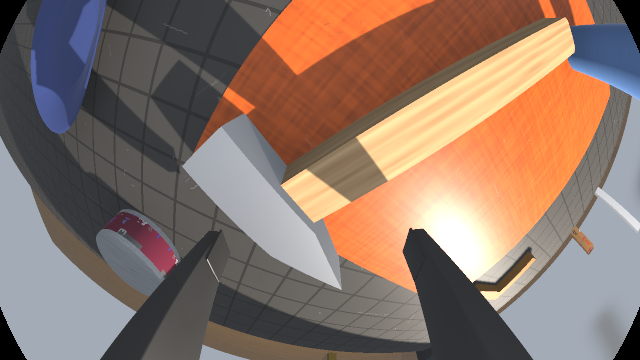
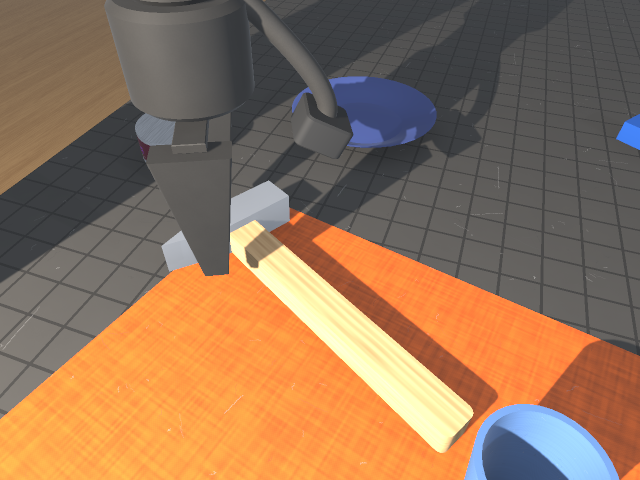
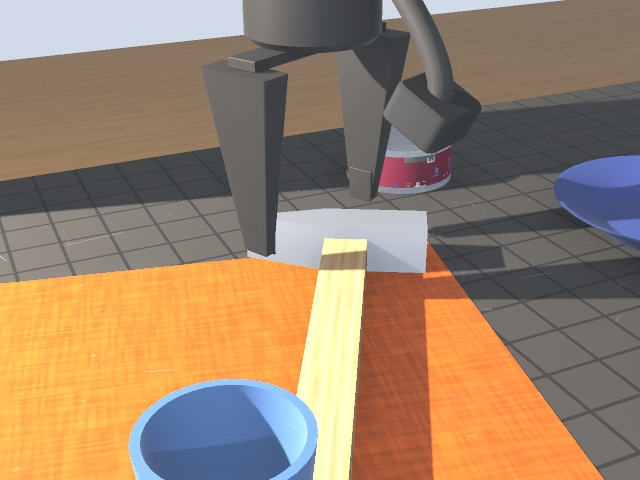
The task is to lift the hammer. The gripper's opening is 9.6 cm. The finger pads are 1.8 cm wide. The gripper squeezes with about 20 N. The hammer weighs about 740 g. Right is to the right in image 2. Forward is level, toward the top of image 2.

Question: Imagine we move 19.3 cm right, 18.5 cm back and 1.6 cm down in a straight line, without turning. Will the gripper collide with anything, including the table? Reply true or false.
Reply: true
